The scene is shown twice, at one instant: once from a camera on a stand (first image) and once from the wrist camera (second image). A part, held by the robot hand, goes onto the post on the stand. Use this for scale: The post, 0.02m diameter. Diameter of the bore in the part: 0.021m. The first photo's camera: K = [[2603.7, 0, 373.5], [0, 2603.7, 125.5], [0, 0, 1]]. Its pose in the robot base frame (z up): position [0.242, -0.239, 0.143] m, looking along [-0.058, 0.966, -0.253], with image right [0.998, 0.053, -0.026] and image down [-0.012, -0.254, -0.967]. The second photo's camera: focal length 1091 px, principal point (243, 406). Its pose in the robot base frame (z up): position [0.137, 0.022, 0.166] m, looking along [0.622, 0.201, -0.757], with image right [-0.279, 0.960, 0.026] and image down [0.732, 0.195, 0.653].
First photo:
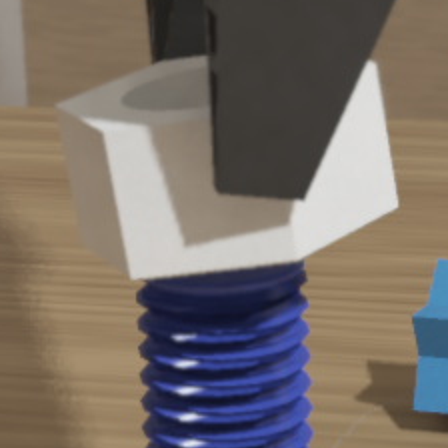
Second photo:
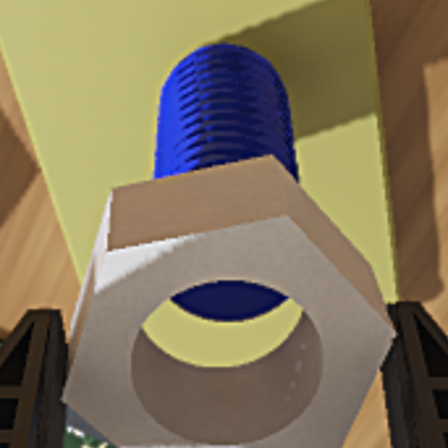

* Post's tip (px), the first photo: (220, 257)
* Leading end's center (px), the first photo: (238, 228)
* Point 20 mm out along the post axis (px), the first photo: (212, 87)
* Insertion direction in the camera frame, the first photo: [0.03, 0.97, 0.25]
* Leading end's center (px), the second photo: (219, 293)
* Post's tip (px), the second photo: (228, 262)
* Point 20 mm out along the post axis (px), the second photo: (231, 364)
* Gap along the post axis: 3.6 mm
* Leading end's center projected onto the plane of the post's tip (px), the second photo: (219, 276)
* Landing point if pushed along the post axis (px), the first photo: (240, 258)
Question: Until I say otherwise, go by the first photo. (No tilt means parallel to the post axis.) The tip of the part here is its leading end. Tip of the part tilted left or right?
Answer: Right
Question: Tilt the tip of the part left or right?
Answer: Left
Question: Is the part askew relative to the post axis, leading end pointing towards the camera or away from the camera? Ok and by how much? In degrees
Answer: Towards, 1 deg
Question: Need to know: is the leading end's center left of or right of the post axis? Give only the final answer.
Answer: Right
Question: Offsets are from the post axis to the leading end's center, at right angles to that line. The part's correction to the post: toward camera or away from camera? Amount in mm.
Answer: Away from camera, 0.8 mm.
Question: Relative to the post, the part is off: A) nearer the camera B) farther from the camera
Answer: A
